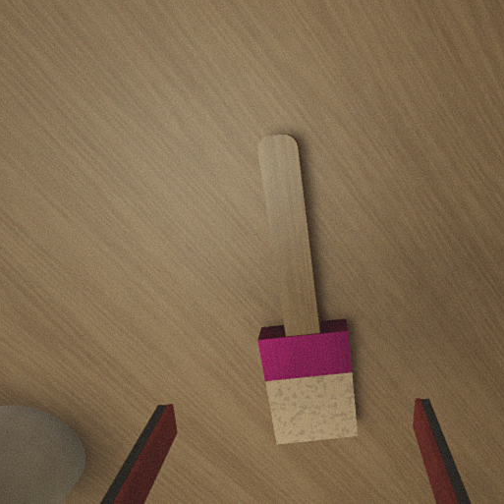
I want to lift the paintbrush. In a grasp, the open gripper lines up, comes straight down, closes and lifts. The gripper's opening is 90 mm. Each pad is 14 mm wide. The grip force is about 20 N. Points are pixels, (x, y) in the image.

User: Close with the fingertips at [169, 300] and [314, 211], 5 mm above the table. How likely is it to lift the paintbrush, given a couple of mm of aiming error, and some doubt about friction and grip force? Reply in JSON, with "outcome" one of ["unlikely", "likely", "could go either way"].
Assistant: {"outcome": "could go either way"}
